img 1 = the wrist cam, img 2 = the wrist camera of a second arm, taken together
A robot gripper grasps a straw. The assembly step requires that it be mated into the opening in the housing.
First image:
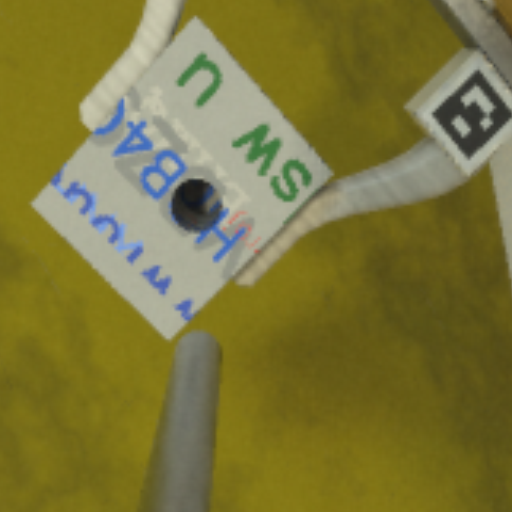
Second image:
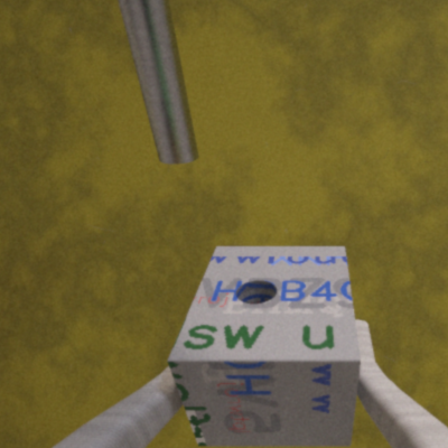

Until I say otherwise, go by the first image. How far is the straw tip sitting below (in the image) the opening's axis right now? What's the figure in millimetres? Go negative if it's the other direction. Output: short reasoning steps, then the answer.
Leading end at x=198, y=354, opening at x=196, y=206
Gap along the axis ≈ 27.9 mm
Pushed straight in, it lands at x=203, y=322
Its miss has a component of 116.1 px toward the bottom of the picture
Scale that way ≈ 4.88 px/mm
Offset = 116.1 / 4.88 = 23.8 mm
Answer: 23.8
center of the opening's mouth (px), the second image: x=256, y=291
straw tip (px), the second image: x=179, y=158
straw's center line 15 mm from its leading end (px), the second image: x=162, y=83
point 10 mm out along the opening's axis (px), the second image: x=252, y=257
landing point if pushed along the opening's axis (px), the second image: x=202, y=260
